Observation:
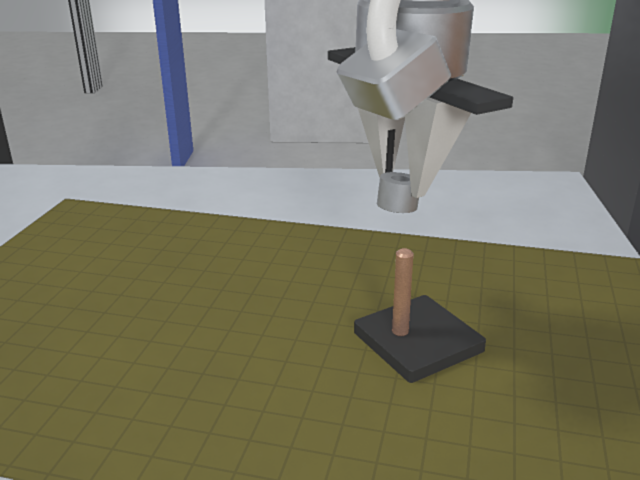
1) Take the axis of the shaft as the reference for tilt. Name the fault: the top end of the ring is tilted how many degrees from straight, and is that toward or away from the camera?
6 degrees away from the camera
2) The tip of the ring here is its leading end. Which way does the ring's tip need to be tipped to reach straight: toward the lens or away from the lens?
Away from the lens, by 6°.
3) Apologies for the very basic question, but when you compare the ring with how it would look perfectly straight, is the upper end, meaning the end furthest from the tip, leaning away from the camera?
Yes
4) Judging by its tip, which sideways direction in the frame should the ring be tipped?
Right
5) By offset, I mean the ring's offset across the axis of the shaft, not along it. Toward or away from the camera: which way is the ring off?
Toward the camera
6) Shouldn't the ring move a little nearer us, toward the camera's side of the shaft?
No
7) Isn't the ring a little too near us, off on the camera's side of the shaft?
Yes
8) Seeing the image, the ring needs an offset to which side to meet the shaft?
The right
